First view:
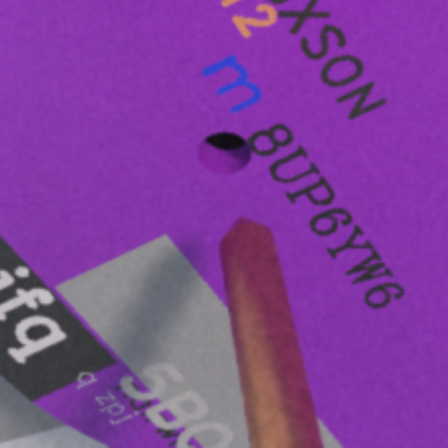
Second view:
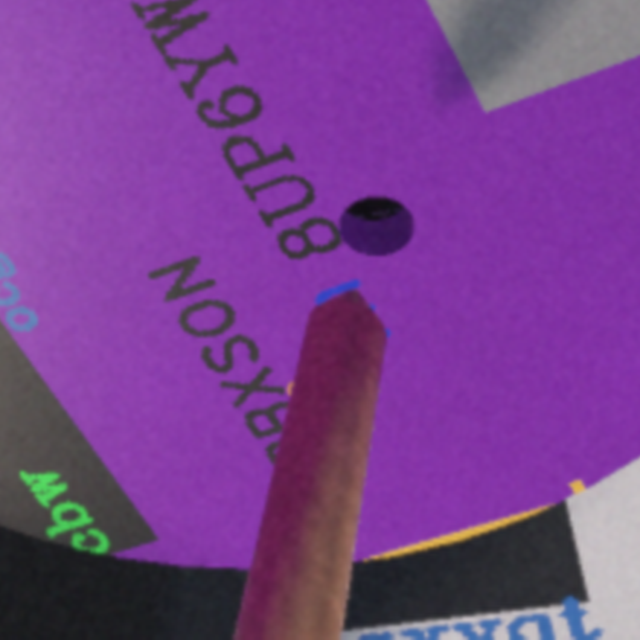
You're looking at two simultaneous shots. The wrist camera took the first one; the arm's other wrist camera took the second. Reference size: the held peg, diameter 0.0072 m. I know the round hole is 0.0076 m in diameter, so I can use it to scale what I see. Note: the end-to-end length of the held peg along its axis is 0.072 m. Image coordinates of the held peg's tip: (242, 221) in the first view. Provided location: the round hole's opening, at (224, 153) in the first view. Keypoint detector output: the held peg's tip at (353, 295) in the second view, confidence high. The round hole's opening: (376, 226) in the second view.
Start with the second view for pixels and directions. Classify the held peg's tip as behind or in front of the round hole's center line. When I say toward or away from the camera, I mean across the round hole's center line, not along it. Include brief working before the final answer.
The second view: leading end at (353, 295), round hole at (376, 226)
The first view: leading end at (242, 221), round hole at (224, 153)
Let g be the gap along the axis, d the offset away from the second view's camera, and s the offset to the right in the second view
s ≈ -2.8 mm
In the second view it looks 5.8 mm out along the axis: 0.67 g + 0.75 d + 0.01 s = 5.8
In the first view it looks 8.2 mm out along the axis: 0.65 g - 0.73 d + 0.21 s = 8.2
Solving: g = 11.1 mm, d = -2.2 mm
Final answer: in front
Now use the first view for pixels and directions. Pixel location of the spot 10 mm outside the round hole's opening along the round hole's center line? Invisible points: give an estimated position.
(218, 205)
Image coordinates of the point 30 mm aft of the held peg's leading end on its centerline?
(283, 433)
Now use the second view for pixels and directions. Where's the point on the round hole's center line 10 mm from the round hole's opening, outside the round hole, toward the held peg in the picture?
(384, 302)
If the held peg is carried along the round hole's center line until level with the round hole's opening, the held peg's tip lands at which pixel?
(346, 211)
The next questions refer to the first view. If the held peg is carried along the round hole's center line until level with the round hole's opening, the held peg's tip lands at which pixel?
(246, 162)
